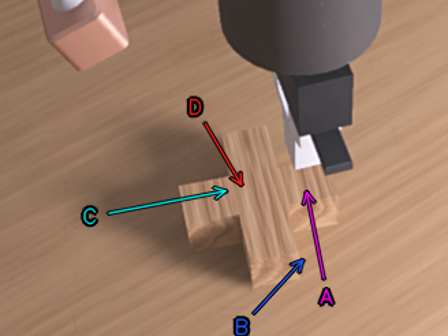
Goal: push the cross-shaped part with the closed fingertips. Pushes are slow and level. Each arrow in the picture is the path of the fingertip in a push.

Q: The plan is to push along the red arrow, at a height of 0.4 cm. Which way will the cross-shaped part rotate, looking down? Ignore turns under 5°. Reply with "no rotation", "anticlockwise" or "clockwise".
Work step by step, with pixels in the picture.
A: The push goes from [204, 123] to [241, 184].
In the picture, it goes mostly down.
The center of mass is at [259, 205]. Projected to the push's height, it's at [260, 215].
The push's line passes through the center of mass.
Pushing down, through the center of mass, slides it with almost no turn.
Answer: no rotation
